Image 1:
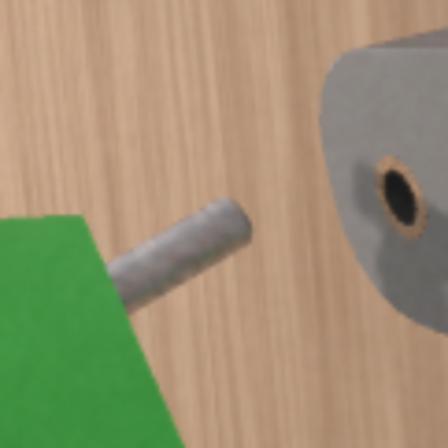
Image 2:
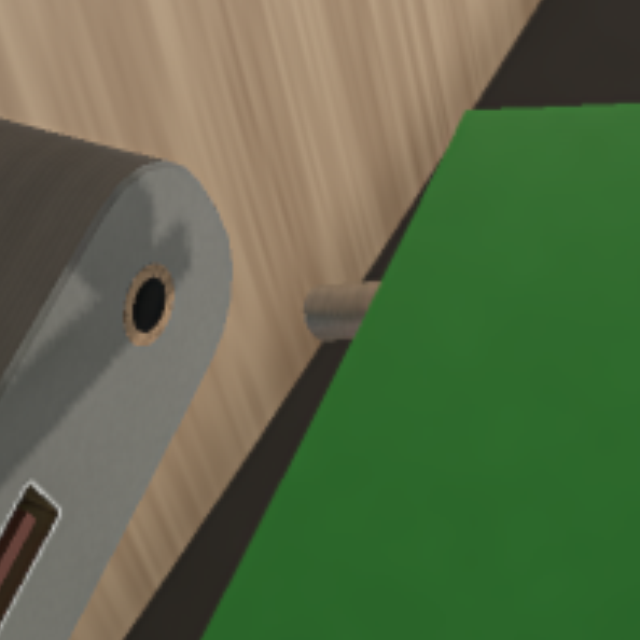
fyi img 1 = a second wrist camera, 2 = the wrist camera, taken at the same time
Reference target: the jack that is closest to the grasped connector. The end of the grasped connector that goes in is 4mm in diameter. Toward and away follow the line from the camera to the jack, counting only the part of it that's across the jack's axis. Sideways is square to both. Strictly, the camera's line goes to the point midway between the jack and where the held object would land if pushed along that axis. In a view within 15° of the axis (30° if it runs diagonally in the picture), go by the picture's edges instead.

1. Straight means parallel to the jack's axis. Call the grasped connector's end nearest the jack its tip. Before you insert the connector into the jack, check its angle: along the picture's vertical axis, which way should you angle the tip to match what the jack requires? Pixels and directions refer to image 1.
Down
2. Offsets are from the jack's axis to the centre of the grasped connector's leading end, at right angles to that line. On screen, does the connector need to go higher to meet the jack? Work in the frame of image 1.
No
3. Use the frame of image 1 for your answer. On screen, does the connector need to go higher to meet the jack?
No
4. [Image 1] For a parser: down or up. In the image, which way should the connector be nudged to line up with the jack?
down
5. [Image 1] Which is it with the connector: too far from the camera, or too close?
Too far from the camera, 2.9 mm.
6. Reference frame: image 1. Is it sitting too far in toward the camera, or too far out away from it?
Too far out away from it
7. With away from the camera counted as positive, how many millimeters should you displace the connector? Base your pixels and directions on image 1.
-2.9 mm
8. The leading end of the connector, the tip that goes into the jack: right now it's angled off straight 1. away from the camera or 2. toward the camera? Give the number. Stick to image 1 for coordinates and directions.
2
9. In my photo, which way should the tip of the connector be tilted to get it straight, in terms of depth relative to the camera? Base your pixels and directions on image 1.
Away from the camera
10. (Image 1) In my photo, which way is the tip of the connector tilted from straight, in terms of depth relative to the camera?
Toward the camera
